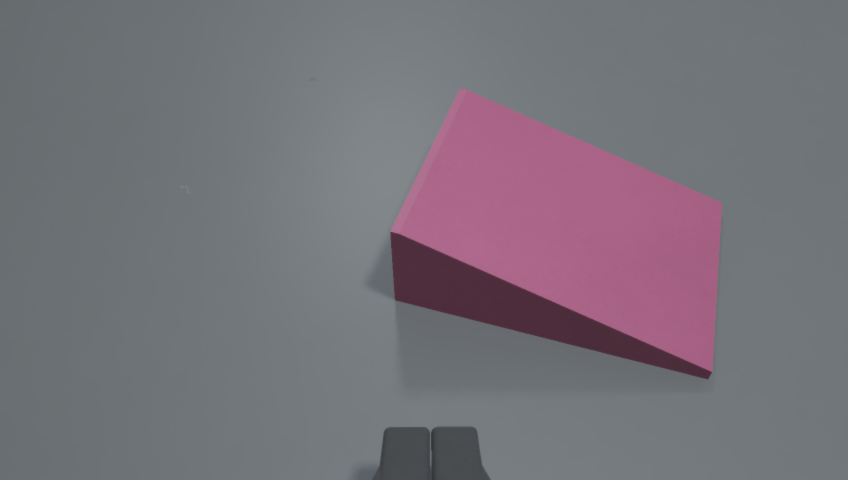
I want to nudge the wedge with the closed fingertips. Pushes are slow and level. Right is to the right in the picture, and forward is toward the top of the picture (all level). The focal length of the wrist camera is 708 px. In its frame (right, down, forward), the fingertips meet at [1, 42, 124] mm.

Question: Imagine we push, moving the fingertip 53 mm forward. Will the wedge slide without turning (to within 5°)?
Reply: No.

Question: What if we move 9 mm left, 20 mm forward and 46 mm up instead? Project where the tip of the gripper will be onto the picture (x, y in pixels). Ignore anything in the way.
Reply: [364, 212]

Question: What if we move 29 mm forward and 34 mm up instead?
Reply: [428, 227]
